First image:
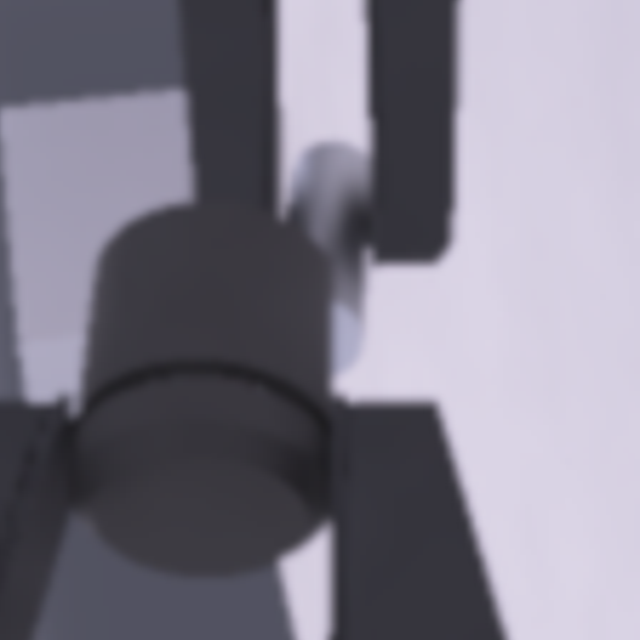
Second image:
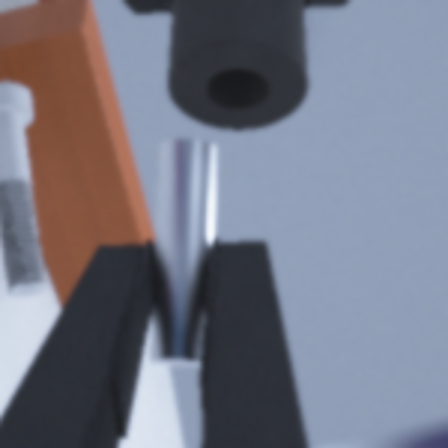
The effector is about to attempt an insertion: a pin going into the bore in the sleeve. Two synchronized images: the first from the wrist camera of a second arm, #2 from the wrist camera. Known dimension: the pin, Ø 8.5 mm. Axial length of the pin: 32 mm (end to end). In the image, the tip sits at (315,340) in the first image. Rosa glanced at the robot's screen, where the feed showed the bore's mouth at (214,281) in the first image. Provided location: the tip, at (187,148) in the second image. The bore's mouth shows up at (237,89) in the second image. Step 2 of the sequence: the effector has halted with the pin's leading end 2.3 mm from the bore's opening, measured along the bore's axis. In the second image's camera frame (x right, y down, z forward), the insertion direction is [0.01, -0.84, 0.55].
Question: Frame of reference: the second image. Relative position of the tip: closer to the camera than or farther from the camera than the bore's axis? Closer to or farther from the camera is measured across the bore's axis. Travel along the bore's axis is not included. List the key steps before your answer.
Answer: The second image: tip at (187,148), bore at (237,89)
The first image: tip at (315,340), bore at (214,281)
Let g be the gap along the axis, d the offset away from the second image's camera, and s the offset to the right in the second image
s ≈ -7.0 mm
In the second image it looks 8.7 mm out along the axis: 0.77 g + 0.64 d + 0.02 s = 8.7
In the first image it looks -4.6 mm out along the axis: 0.74 g - 0.66 d - 0.14 s = -4.6
Solving: g = 2.3 mm, d = 11.0 mm
So: Farther

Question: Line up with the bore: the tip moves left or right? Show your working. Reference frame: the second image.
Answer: Tip at (187,148), bore at (237,89)
Gap along the axis ≈ 2.3 mm
Pushed straight in, it lands at (188,135)
Its miss has a component of 48.4 px left
Scale that way ≈ 6.89 px/mm
Offset = 48.4 / 6.89 = 7.0 mm
So: Right

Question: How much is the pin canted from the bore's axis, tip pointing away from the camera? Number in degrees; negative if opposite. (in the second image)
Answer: -18
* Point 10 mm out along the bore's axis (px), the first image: (220,196)
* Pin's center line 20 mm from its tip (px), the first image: (327,231)
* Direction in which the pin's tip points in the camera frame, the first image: [-0.03, 0.50, -0.87]
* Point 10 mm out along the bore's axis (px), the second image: (237,147)
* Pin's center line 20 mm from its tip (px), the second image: (182,280)
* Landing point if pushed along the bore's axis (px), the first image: (315,360)
